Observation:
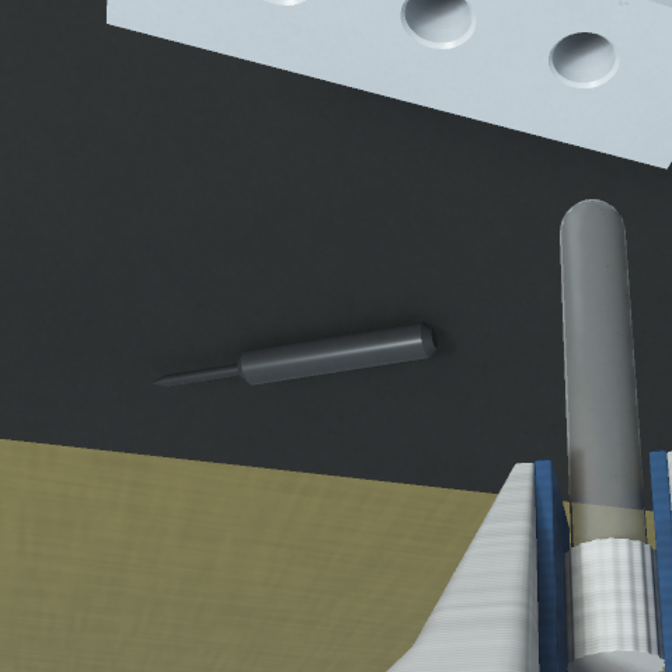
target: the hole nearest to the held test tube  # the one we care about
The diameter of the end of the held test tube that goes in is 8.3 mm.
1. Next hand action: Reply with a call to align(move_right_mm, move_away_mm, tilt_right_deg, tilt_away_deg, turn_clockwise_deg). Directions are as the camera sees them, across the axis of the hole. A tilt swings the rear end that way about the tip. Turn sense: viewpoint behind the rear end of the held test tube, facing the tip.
align(0.1, -0.1, 0, 0, 0)
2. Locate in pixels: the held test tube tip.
(591, 208)
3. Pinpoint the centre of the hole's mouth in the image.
(584, 61)
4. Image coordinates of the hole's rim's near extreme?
(582, 35)
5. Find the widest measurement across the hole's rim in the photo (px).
64 px
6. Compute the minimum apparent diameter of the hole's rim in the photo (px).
50 px
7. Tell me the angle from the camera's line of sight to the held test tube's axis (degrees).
49 degrees
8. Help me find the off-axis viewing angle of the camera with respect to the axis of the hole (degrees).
42 degrees
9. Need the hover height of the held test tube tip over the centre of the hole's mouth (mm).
26.1 mm
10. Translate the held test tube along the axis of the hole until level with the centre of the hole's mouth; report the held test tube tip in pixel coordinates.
(583, 61)
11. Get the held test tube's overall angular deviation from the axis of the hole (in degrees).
0 degrees
